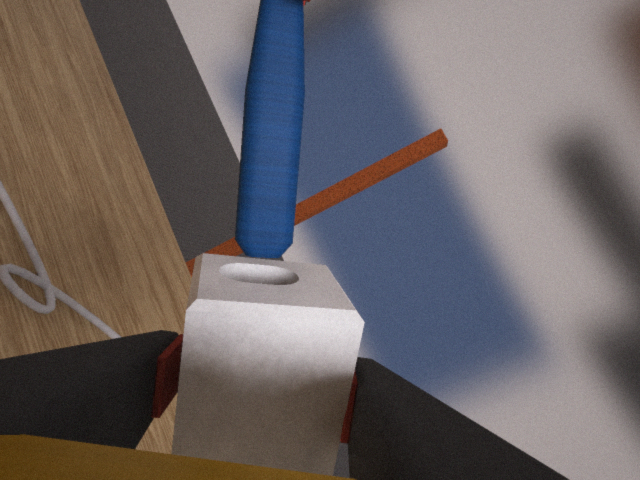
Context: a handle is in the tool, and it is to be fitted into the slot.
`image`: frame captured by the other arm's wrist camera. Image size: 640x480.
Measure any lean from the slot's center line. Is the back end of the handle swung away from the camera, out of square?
Yes
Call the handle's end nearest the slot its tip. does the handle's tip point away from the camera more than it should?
no
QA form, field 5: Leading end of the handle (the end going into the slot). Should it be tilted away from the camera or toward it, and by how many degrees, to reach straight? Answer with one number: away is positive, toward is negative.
9°
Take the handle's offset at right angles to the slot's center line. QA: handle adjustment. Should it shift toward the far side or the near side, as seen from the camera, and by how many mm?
Near side, 5.7 mm
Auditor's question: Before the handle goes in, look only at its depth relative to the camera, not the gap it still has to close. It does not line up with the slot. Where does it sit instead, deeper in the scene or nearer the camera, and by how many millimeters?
Deeper in the scene, 5.7 mm
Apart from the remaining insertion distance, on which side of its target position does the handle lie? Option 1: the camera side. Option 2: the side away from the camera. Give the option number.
2
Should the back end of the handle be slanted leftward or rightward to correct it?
It should be slanted rightward.
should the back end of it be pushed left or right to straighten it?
right
